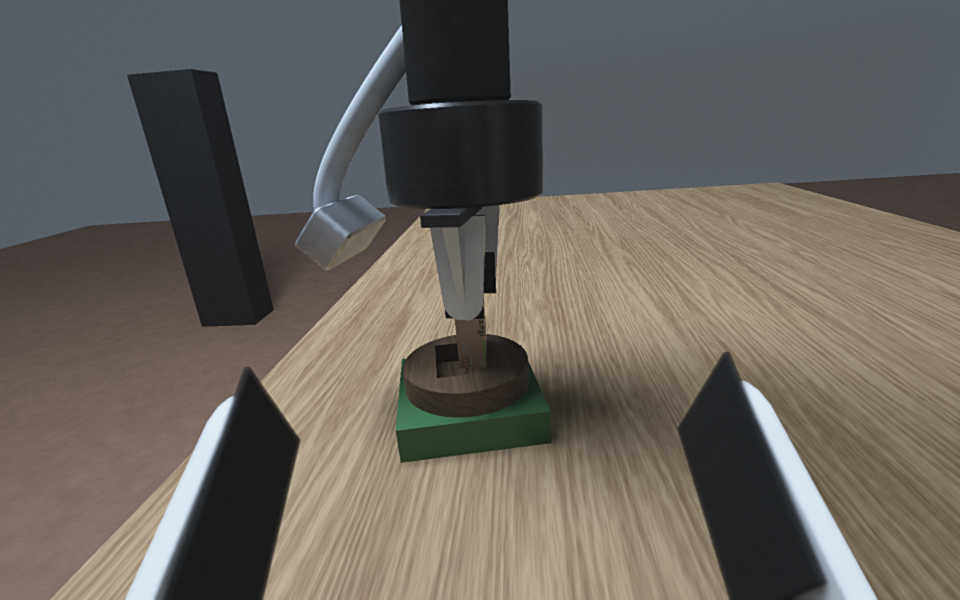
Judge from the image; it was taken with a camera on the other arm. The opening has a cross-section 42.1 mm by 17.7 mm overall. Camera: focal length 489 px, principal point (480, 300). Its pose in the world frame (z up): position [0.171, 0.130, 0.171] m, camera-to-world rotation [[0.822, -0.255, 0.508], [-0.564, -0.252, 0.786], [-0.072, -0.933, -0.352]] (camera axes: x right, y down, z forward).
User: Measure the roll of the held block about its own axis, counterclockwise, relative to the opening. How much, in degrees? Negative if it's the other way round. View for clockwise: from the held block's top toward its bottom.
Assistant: -7
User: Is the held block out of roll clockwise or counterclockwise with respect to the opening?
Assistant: clockwise
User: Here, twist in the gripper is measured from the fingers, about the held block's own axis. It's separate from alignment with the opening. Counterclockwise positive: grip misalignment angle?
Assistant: +10°
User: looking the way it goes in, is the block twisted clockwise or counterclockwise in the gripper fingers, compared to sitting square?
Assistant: counterclockwise
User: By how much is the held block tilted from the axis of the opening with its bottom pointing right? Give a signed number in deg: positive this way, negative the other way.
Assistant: 0
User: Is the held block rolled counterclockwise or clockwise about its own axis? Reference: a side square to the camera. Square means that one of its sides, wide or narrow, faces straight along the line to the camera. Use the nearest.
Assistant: clockwise
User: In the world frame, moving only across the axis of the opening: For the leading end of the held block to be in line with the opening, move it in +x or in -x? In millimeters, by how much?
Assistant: -x, 15.3 mm
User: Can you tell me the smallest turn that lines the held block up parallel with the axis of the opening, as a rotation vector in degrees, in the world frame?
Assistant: [-7, 5, 0]
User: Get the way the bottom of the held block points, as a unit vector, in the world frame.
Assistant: [0.08, 0.13, -0.99]
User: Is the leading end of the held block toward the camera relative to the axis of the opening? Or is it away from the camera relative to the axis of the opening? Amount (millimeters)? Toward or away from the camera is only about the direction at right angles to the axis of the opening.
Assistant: away, 5.5 mm
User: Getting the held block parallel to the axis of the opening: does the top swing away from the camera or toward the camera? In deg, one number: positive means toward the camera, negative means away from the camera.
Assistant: -9
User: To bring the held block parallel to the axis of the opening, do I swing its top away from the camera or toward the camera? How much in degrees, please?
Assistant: away, 9°
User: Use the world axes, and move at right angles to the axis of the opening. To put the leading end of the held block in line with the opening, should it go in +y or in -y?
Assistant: +y
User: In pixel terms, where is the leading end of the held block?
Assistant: (473, 347)
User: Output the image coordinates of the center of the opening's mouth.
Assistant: (450, 359)
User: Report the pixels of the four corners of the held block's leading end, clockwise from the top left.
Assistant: (462, 330), (486, 329), (486, 367), (459, 368)
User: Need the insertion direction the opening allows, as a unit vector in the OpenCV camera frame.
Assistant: [0.07, 0.93, 0.35]
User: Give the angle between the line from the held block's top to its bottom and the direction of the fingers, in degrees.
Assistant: 10°
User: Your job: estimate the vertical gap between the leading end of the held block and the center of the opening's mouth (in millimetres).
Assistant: 3.2 mm
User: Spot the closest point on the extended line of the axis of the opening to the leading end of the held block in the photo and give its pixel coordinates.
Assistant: (450, 354)
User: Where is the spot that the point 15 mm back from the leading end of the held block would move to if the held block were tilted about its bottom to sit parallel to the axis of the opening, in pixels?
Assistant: (471, 325)
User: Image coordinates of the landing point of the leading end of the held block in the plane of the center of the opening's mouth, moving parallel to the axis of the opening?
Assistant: (474, 352)
